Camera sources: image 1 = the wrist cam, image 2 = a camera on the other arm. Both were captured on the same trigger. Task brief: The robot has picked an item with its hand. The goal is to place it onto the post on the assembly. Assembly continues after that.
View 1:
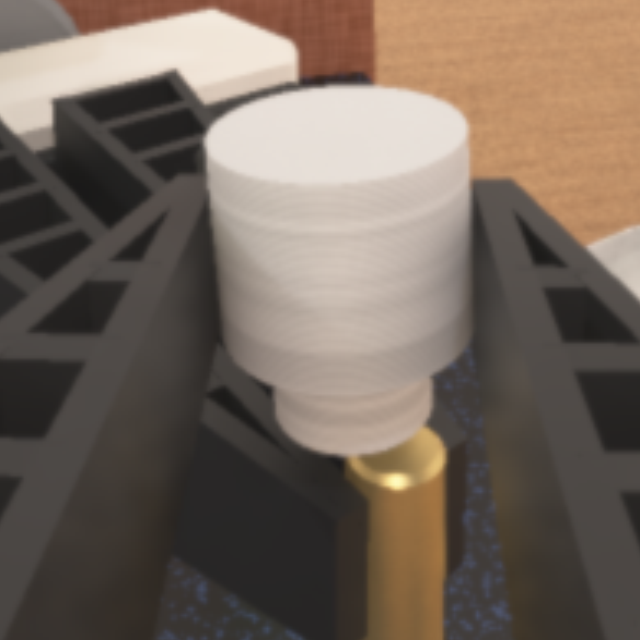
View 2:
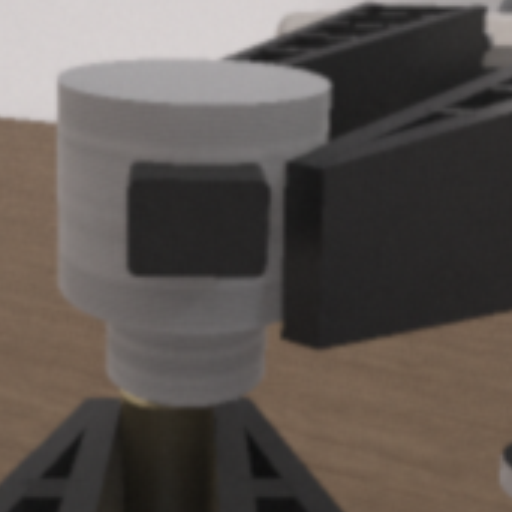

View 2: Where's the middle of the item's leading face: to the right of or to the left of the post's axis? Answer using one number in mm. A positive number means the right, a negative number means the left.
2
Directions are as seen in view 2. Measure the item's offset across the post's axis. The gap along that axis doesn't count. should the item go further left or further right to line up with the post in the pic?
further left
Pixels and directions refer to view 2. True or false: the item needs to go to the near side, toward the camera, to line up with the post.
False
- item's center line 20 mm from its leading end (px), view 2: (190, 194)
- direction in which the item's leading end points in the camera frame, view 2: [-0.03, 0.97, 0.26]
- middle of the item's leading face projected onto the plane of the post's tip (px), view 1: (353, 432)
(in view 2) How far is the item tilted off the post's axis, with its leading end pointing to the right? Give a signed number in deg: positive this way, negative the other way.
-1.5
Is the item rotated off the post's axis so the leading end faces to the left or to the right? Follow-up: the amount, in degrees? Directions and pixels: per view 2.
1.5° left
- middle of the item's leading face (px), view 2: (185, 368)
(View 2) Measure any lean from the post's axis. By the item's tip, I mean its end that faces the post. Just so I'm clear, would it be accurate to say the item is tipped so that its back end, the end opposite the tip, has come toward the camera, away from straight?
Yes
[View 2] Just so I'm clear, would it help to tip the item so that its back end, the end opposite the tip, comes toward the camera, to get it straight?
No
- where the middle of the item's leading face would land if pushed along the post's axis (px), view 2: (185, 398)
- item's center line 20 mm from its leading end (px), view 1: (342, 236)
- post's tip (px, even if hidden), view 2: (167, 380)
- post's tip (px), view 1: (395, 445)
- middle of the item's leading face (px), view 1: (353, 403)
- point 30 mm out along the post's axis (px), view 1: (396, 190)
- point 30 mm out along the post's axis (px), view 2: (165, 124)
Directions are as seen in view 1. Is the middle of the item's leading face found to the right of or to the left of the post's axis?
left
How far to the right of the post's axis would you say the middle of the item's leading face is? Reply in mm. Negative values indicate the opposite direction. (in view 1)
-5
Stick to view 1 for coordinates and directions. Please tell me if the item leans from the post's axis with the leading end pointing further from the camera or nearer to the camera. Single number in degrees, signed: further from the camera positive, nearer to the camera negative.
-0.9
